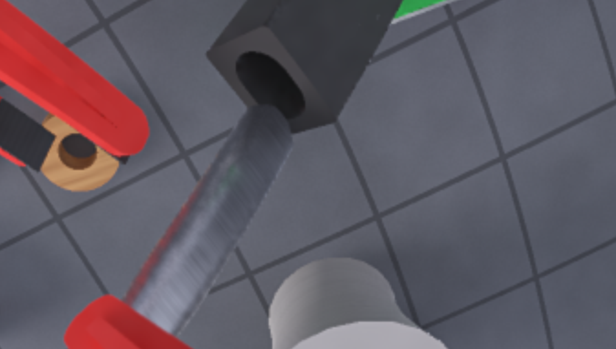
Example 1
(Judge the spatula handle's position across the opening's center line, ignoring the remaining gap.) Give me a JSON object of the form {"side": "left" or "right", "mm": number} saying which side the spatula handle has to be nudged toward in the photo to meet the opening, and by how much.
{"side": "left", "mm": 4.7}
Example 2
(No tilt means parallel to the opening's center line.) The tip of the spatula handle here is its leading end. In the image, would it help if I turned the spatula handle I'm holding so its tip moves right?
Yes
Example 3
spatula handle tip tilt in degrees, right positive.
-2
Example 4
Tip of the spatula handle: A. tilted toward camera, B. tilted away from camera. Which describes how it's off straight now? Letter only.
B
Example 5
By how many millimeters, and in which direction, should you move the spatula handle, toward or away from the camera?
6.8 mm toward the camera
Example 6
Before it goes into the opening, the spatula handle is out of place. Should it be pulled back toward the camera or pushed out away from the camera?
Pulled back
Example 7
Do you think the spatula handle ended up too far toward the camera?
No
